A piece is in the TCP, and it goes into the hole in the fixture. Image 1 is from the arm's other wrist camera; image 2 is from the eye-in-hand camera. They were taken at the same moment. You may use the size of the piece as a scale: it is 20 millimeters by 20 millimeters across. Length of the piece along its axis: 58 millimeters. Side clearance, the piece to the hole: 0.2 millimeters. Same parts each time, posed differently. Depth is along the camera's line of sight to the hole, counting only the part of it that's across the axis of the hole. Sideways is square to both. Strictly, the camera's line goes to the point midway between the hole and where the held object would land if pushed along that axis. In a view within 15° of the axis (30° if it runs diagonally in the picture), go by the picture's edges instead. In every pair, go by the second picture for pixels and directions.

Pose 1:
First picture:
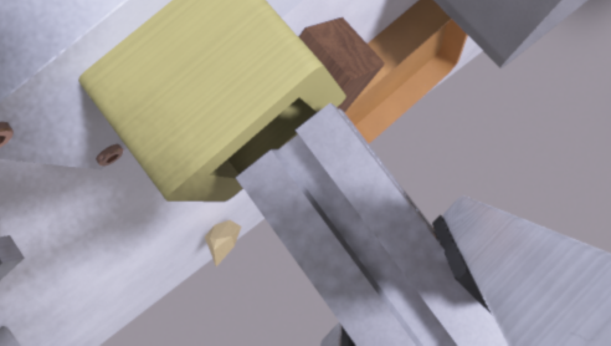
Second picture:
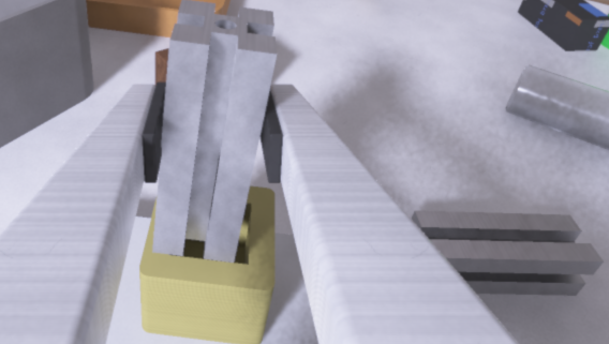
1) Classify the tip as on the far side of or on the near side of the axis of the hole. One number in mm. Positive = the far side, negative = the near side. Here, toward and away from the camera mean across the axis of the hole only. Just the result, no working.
-3

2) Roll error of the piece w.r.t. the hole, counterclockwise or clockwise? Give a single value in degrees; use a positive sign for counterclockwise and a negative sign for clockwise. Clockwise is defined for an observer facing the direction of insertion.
2
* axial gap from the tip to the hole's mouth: 4 mm

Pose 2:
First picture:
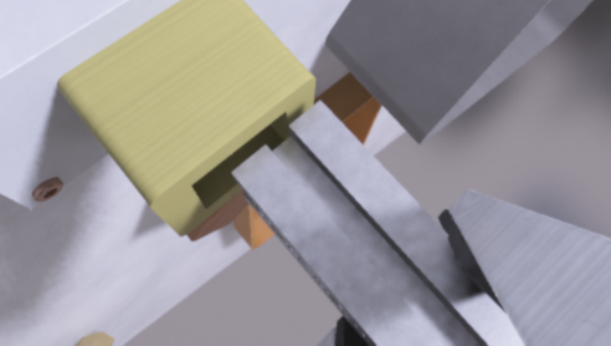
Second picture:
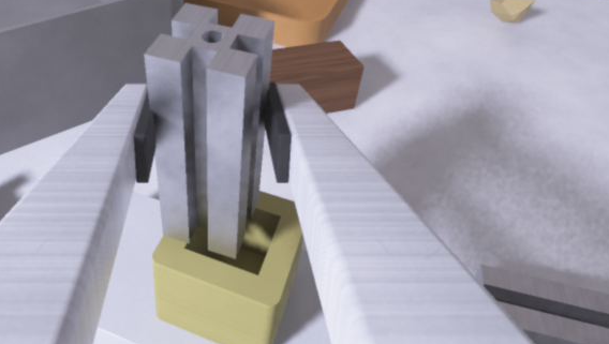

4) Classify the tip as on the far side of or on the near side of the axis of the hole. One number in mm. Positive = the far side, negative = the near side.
2

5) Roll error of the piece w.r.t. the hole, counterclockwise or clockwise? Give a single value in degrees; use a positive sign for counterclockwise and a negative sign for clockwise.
2
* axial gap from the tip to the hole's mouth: 3 mm

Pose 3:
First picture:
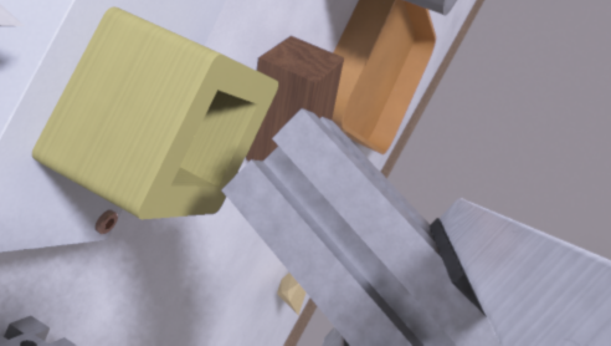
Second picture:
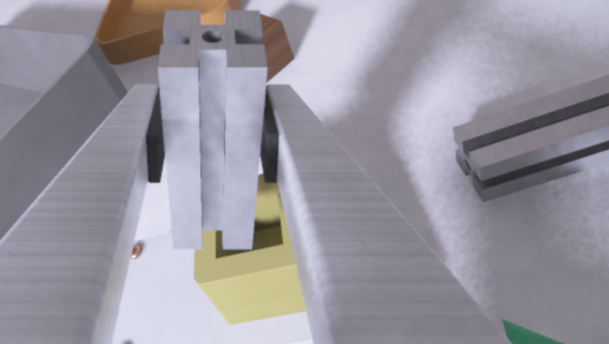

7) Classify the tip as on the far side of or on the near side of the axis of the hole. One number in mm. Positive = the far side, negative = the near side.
-6

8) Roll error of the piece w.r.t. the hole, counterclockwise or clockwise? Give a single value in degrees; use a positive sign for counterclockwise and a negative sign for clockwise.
0
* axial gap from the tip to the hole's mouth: 17 mm

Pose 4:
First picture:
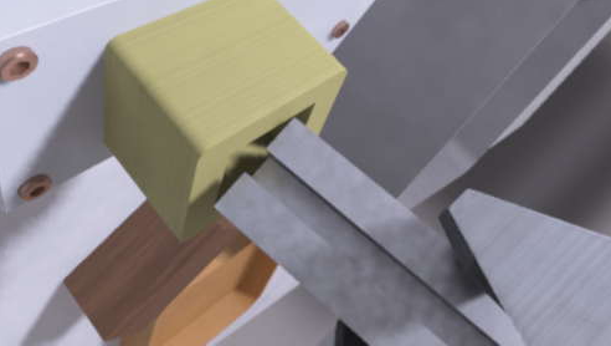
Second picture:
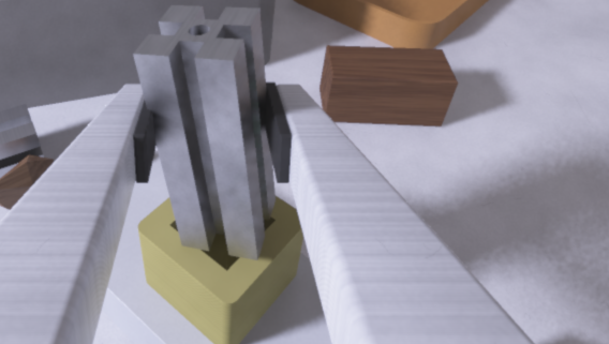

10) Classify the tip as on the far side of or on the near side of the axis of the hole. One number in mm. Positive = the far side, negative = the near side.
-2

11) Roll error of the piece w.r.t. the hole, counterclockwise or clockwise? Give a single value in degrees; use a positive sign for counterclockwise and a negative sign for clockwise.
24
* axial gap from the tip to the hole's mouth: 3 mm

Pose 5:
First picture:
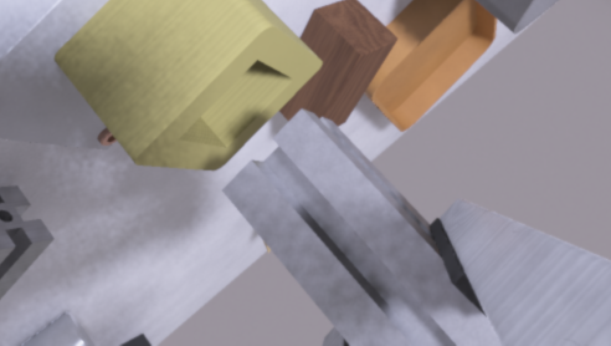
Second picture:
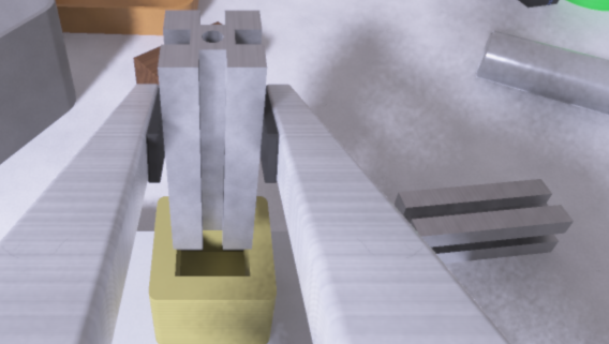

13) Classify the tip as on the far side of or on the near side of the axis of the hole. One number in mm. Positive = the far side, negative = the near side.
0

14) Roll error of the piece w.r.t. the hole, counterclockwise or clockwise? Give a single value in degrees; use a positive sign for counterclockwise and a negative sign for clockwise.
0
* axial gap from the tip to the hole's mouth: 13 mm
